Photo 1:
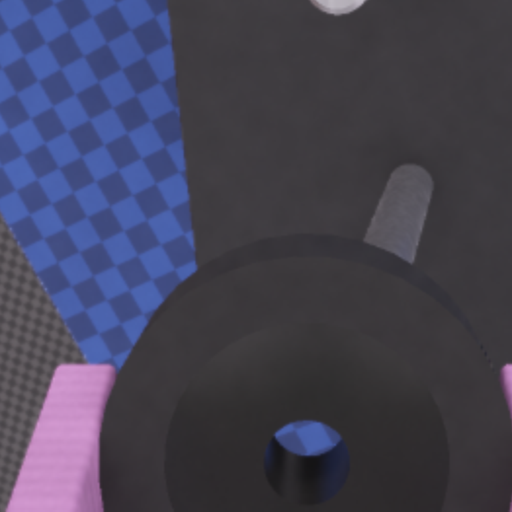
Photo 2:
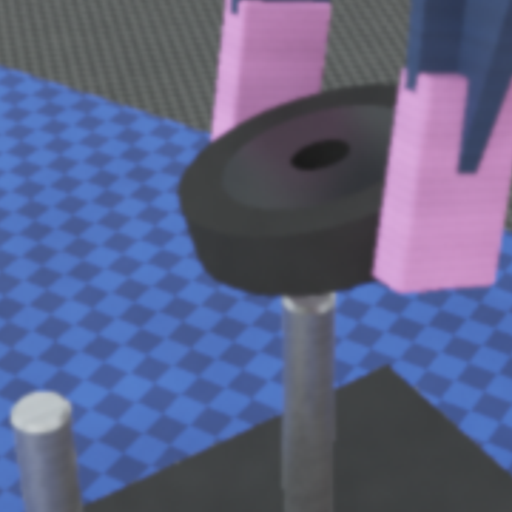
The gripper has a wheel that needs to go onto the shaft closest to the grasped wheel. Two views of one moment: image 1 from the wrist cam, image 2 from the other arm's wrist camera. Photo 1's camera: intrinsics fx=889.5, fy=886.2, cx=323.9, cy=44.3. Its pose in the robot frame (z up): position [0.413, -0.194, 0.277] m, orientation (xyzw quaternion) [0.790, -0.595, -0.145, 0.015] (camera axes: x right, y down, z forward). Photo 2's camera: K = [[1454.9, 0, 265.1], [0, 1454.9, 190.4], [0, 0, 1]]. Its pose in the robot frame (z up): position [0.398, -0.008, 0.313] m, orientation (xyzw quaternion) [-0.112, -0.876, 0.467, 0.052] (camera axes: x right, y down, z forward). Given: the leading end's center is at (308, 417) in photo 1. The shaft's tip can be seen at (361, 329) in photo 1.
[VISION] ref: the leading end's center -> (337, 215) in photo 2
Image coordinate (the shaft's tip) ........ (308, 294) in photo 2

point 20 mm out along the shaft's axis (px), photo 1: (332, 413)
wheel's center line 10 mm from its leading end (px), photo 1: (307, 457)
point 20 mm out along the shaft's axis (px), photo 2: (309, 194)
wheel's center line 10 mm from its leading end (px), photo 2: (322, 161)
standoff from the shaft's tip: 17 mm
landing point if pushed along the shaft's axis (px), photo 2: (336, 299)
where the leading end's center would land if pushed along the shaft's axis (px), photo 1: (336, 346)
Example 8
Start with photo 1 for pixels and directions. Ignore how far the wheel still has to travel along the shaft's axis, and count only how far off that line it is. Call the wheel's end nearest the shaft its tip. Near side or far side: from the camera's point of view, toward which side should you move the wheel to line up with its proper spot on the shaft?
Near side
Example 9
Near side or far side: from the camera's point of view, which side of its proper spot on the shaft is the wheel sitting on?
Far side
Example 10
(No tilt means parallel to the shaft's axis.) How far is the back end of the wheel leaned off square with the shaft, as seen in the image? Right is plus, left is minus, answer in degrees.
8°
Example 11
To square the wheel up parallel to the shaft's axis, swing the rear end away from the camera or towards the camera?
away
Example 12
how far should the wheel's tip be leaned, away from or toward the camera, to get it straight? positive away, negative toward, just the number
-13°
